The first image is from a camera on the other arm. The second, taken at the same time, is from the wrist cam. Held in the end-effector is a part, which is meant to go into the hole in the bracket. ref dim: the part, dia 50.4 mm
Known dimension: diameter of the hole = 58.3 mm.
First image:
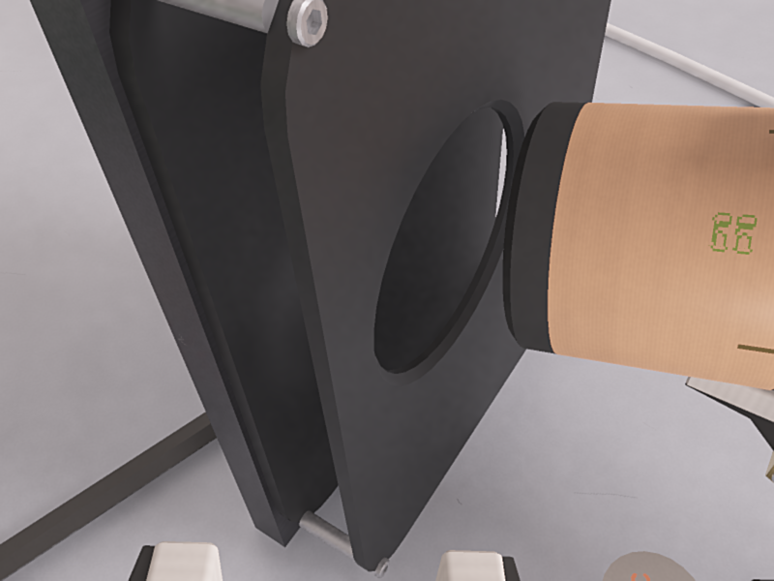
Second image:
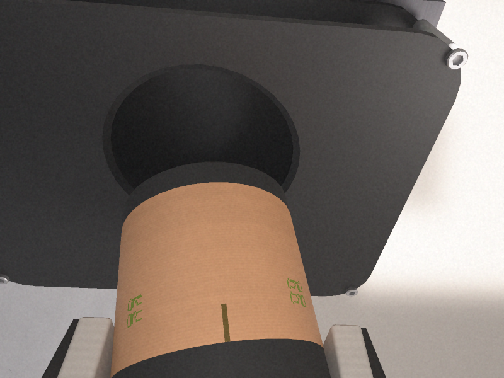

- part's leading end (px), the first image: [533, 226]
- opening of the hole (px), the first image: [457, 249]
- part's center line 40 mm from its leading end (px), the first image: [746, 248]
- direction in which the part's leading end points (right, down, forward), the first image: [-0.91, -0.13, 0.39]
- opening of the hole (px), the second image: [202, 159]
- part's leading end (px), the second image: [207, 210]
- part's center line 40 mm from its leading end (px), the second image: [218, 340]
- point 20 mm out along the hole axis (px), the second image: [196, 201]
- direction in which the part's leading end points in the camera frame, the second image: [-0.15, -0.79, 0.59]
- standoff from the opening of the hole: 11.3 mm
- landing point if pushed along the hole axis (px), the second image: [210, 186]
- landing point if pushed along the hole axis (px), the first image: [484, 208]

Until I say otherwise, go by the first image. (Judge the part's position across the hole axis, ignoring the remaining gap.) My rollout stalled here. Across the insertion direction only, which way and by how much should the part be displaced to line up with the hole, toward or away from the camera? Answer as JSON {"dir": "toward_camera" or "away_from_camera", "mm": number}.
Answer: {"dir": "toward_camera", "mm": 6.4}

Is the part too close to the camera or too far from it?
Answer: Too far

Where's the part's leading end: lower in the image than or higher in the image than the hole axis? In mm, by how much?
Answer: higher, 9.9 mm

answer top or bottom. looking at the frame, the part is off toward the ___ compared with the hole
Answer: top

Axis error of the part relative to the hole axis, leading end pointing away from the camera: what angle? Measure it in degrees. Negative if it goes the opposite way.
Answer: -2

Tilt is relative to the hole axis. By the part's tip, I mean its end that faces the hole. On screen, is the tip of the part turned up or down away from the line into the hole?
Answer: down

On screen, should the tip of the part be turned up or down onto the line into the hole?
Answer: up

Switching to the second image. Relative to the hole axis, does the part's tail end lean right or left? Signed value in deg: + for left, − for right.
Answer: -10

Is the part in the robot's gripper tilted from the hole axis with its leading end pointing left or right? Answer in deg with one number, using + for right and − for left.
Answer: -10
